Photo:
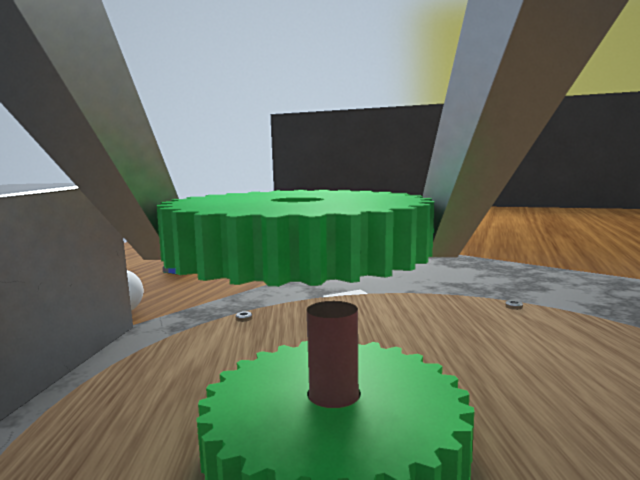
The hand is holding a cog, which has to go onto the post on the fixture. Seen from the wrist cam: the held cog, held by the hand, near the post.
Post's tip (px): (332,309)
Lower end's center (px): (298,250)
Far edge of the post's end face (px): (331,300)
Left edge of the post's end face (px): (306,309)
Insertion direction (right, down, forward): [0.03, 0.98, 0.19]
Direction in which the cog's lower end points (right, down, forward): [0.01, 0.98, 0.18]
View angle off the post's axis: 70°
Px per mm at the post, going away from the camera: 1.6
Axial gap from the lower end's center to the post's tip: 11 mm
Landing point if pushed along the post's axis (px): (300,297)
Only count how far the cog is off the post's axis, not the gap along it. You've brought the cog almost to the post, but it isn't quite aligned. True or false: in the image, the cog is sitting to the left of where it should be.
True
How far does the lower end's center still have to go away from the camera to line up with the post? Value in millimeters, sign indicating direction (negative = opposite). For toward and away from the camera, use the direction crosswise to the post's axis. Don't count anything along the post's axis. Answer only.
-8
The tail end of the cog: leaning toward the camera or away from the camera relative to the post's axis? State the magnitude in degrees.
0°
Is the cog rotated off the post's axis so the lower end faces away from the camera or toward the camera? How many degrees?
0°
